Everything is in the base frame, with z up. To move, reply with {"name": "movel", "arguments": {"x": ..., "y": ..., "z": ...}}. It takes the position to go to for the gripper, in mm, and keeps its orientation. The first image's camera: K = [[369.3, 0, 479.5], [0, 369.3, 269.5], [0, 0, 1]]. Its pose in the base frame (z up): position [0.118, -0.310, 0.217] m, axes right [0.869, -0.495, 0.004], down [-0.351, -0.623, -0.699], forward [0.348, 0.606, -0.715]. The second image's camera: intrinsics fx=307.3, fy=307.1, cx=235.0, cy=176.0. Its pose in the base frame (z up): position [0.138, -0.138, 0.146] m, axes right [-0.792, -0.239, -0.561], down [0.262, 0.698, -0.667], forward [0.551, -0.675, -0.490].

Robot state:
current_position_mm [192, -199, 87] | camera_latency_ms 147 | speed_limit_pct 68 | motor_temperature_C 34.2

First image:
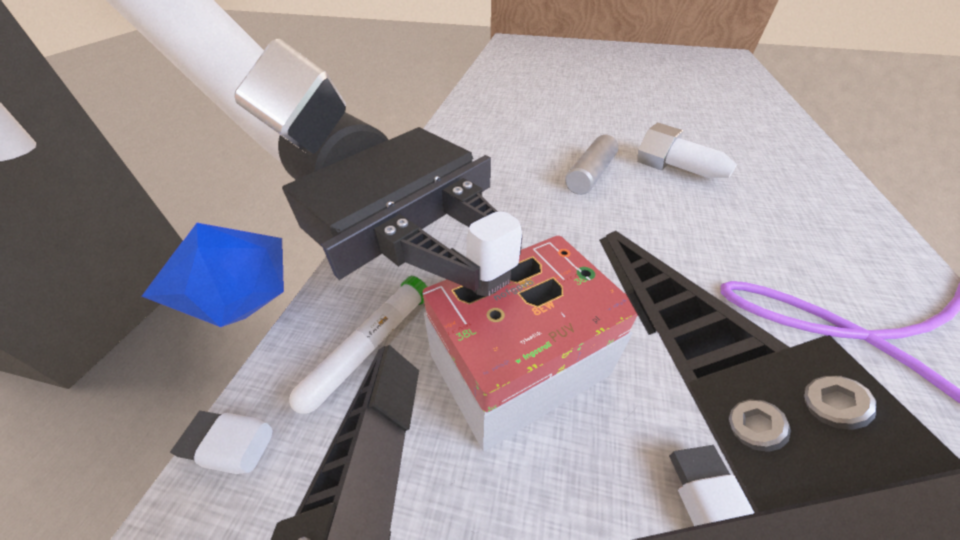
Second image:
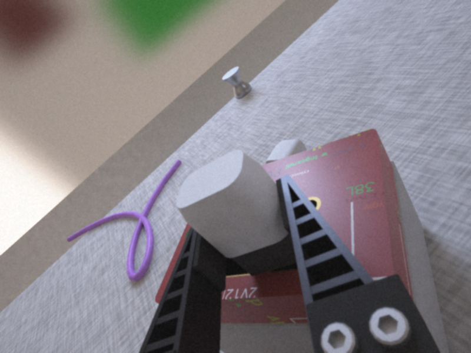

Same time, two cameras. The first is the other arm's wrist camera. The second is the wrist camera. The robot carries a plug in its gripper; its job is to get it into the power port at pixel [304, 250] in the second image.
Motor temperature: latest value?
34.2 C
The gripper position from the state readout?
[192, -199, 87]
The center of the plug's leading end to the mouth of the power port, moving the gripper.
{"name": "movel", "arguments": {"x": 183, "y": -199, "z": 87}}
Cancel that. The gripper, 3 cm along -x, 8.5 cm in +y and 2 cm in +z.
{"name": "movel", "arguments": {"x": 162, "y": -114, "z": 107}}
